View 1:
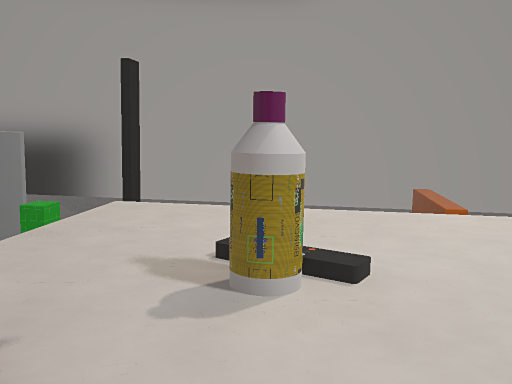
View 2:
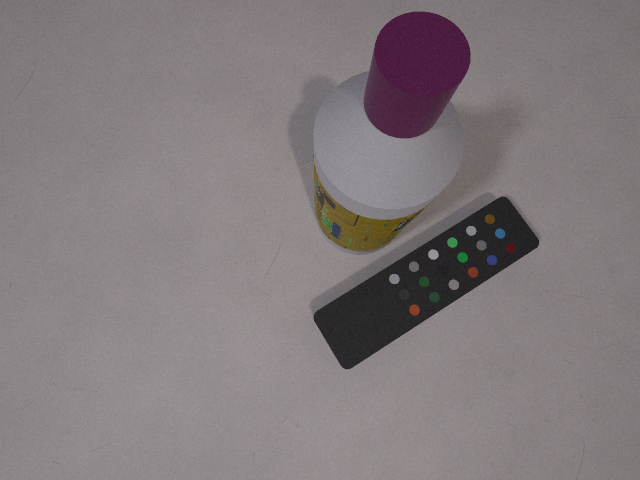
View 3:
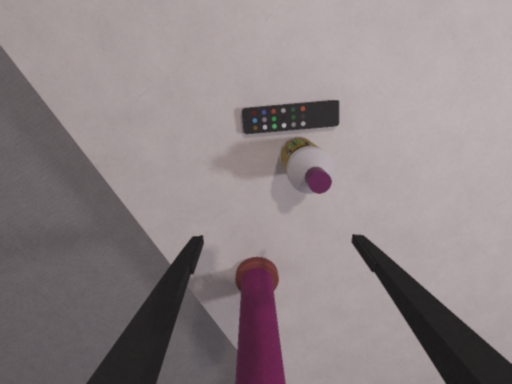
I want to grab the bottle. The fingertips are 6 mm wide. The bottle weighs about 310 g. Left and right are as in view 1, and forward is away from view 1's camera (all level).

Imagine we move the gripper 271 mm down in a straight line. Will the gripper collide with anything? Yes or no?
Yes
